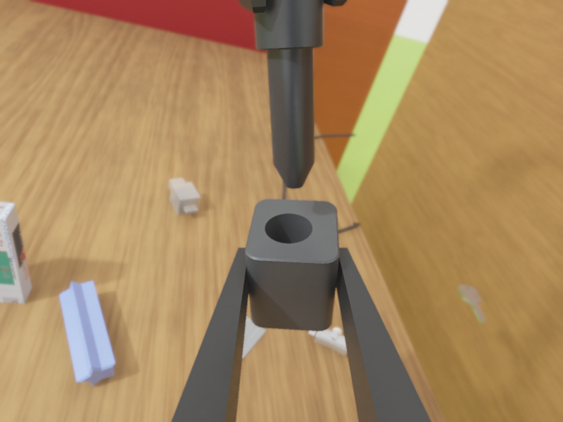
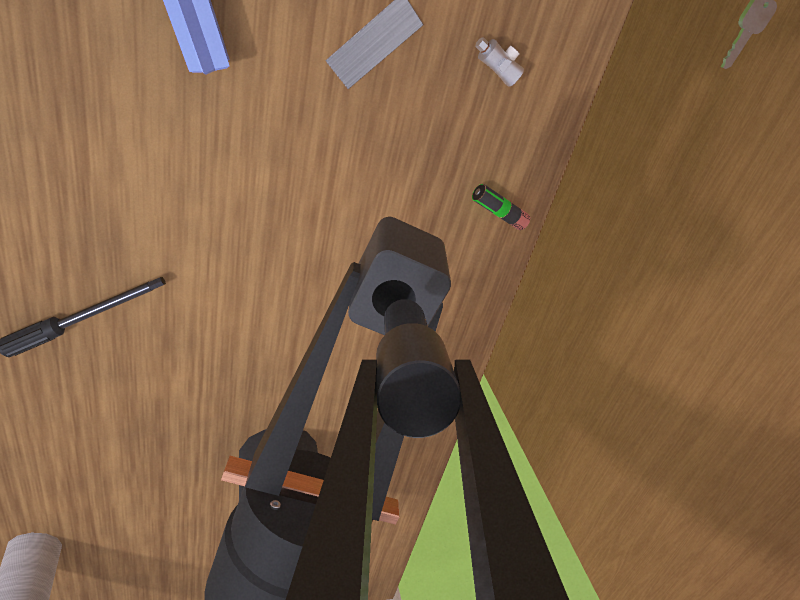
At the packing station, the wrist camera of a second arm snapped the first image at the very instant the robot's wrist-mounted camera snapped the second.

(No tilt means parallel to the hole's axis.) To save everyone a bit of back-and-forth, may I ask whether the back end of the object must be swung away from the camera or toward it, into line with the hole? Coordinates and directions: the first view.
Toward
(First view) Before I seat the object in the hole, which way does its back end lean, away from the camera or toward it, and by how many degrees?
Away from the camera, by 13 degrees.
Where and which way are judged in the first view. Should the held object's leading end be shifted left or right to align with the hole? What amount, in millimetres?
2.0 mm left
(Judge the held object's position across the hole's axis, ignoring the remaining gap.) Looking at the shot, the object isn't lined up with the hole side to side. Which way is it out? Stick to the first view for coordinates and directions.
Right
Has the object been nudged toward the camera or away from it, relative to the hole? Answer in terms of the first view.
Away from it
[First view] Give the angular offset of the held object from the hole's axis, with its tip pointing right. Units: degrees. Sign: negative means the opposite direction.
2
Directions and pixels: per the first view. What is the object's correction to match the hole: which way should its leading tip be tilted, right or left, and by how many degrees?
Left, 2 degrees
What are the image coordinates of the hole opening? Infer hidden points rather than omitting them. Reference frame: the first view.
[288, 227]
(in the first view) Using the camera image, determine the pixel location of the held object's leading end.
[294, 185]
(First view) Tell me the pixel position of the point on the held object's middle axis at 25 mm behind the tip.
[292, 114]
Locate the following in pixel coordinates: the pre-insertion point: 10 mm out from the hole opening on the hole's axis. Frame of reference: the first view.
[288, 205]
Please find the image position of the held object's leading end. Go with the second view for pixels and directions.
[403, 311]
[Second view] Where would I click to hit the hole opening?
[393, 299]
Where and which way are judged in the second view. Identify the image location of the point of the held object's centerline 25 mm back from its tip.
[407, 333]
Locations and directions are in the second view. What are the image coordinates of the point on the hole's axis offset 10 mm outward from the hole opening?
[393, 312]
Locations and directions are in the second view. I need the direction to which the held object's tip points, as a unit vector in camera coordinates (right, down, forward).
[-0.05, -0.27, 0.96]
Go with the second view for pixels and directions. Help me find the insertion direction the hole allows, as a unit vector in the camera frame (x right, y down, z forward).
[0.00, -0.48, 0.88]
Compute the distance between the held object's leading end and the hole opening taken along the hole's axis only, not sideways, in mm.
15.6
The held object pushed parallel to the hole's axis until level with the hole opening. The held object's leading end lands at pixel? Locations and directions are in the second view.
[402, 292]
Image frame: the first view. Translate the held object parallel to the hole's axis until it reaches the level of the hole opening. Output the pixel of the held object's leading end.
[294, 220]
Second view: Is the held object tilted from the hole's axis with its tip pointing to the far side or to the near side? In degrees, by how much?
13° to the far side
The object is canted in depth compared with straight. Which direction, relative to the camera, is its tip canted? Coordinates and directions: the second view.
Away from the camera
